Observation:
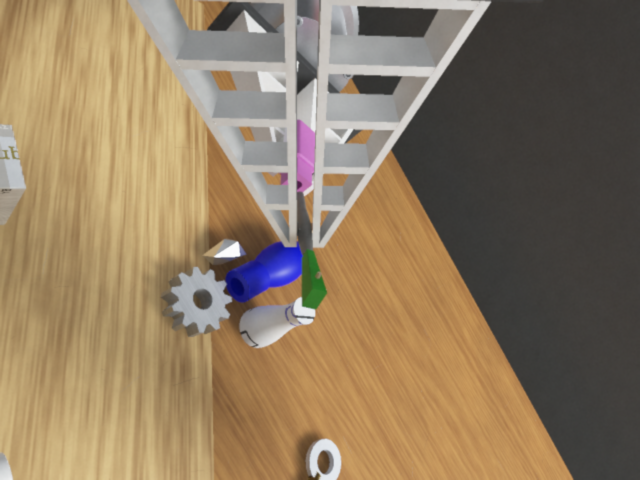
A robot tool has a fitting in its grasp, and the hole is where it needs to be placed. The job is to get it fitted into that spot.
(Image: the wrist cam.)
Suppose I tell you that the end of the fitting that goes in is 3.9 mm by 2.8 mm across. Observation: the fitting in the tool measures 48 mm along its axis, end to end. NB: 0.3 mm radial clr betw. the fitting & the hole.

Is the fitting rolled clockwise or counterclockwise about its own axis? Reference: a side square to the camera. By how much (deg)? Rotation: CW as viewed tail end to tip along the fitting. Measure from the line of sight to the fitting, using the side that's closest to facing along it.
31° clockwise

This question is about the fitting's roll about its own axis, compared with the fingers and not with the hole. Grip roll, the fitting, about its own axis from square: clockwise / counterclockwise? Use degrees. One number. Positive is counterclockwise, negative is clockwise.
-23

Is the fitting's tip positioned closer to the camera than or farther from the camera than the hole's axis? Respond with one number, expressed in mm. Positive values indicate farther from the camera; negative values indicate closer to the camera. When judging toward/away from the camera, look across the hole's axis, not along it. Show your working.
Tip at (299, 195), hole at (296, 185)
Gap along the axis ≈ 4.8 mm
Pushed straight in, it lands at (299, 186)
Its miss has a component of 1.2 px farther from the camera
Scale that way ≈ 2.24 px/mm
Offset = 1.2 / 2.24 = 0.5 mm
So: 0.5

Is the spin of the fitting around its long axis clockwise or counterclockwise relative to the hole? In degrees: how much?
20° counterclockwise

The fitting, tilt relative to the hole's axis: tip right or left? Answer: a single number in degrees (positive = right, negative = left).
-5

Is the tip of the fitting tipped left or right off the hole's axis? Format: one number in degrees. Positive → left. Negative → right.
5

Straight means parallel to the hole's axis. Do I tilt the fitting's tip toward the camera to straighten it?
Yes.

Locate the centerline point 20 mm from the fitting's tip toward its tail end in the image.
(304, 232)

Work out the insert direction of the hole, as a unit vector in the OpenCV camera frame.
[-0.02, -0.72, 0.69]
